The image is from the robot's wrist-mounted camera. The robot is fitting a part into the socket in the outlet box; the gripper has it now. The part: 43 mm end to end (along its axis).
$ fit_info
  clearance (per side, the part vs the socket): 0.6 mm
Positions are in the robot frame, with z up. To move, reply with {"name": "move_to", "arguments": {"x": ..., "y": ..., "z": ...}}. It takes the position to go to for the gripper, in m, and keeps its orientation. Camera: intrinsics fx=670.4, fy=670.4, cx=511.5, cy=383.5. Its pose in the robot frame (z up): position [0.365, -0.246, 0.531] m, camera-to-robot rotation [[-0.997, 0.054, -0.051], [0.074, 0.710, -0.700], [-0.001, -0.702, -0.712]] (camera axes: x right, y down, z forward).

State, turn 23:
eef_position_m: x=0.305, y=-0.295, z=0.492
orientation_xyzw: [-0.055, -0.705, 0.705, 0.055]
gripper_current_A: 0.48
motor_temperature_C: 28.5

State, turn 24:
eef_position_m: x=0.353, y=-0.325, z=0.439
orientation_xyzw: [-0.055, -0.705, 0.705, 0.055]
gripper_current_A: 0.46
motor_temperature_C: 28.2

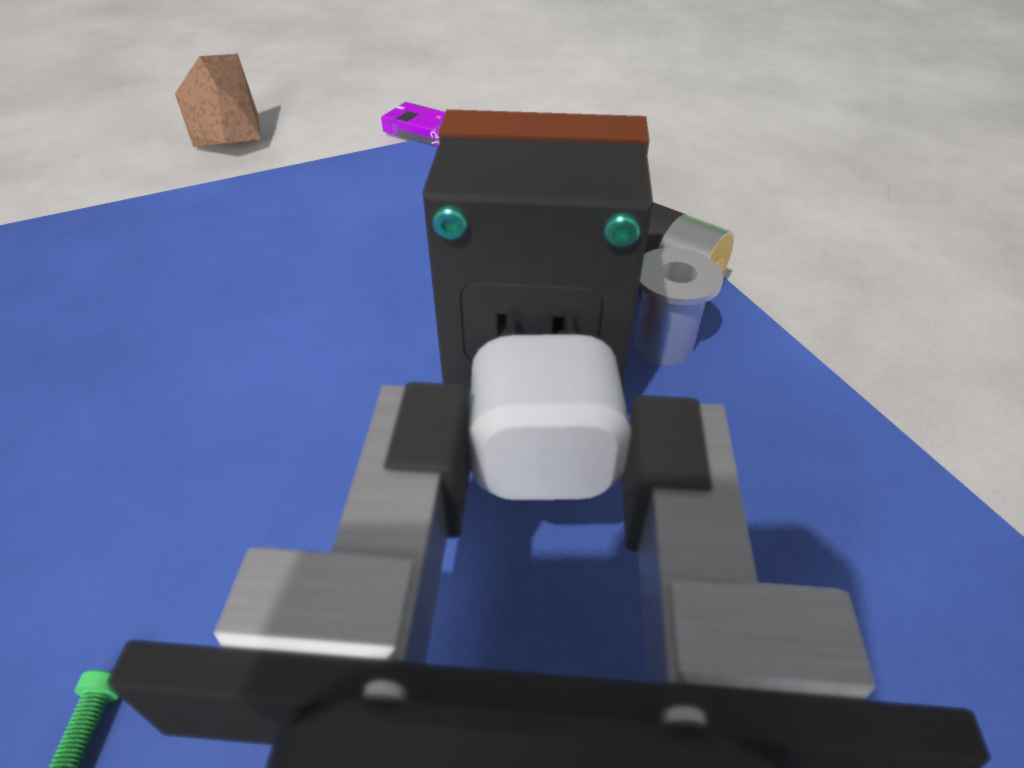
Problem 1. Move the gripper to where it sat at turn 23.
{"name": "move_to", "arguments": {"x": 0.305, "y": -0.295, "z": 0.492}}
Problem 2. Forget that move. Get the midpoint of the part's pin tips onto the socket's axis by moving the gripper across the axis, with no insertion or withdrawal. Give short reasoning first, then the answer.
Now at x=0.353, y=-0.325, z=0.439
Move by x=0.002, y=0.000, z=-0.005
x: 0.353 + 0.002 = 0.355
y: -0.325 + 0.000 = -0.325
z: 0.439 - 0.005 = 0.434
=> {"name": "move_to", "arguments": {"x": 0.355, "y": -0.325, "z": 0.434}}
